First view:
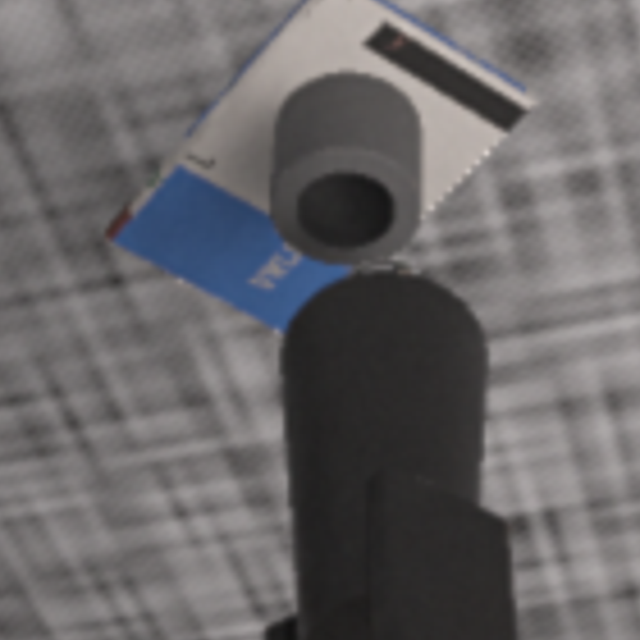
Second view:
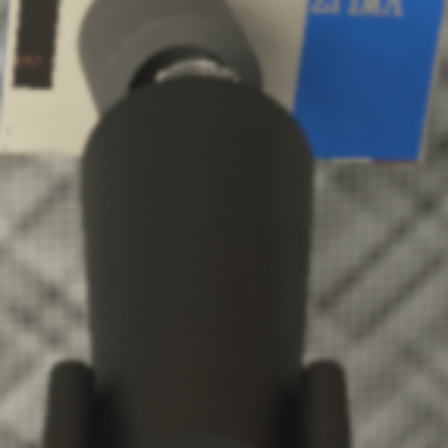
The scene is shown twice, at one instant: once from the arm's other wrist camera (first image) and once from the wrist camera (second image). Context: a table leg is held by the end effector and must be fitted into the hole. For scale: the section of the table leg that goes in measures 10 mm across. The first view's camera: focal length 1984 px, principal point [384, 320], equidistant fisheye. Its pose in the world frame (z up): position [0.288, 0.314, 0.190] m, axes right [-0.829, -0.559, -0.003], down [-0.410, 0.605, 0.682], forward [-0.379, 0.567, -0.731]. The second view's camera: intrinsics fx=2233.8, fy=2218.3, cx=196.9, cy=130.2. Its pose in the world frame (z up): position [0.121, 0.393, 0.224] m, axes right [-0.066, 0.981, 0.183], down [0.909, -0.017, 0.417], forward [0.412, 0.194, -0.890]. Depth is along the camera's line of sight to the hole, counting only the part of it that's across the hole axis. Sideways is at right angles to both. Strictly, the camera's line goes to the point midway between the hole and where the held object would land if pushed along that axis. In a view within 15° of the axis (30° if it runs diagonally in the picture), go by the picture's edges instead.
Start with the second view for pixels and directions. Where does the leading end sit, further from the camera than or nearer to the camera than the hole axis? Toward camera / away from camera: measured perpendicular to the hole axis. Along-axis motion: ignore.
nearer

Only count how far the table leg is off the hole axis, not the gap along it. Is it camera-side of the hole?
Yes.

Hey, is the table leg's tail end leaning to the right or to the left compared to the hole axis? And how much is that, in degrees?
left, 12°

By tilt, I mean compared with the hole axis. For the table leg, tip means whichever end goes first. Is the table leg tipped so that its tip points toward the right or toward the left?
Its tip points toward the right.

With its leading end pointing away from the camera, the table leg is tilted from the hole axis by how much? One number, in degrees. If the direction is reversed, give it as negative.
-1
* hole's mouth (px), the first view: [346, 210]
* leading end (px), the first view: [383, 294]
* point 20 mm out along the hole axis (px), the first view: [342, 332]
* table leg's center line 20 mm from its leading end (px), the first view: [384, 395]
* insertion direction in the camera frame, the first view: [0.00, -0.68, 0.73]
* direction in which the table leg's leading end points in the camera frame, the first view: [0.00, -0.52, 0.86]
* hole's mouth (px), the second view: [181, 95]
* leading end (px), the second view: [197, 102]
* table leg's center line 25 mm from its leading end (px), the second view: [197, 245]
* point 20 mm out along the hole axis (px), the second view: [218, 180]
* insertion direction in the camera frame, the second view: [-0.18, -0.42, 0.89]
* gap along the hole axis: 12.0 mm
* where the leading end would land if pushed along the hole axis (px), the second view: [175, 54]
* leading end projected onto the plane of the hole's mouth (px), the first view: [383, 223]
